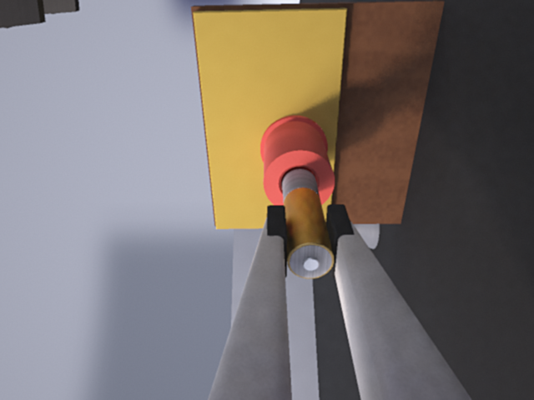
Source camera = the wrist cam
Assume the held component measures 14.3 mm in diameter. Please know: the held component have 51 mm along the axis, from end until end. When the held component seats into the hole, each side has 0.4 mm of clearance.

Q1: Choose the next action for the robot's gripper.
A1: It's lined up and straight, so push it straight in.
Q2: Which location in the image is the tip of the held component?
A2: x=299, y=184
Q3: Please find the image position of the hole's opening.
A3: x=298, y=183
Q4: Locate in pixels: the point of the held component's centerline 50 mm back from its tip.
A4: x=310, y=262
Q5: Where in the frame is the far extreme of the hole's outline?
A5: x=301, y=198
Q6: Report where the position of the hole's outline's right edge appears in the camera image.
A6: x=316, y=180
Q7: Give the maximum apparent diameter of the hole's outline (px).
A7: 36 px
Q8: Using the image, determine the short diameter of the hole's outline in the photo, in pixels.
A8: 31 px
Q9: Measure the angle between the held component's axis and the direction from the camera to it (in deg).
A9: 29 degrees
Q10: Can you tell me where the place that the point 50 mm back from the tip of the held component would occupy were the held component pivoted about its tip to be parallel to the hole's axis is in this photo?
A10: x=311, y=261
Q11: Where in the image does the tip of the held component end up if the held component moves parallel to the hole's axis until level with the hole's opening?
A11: x=299, y=183
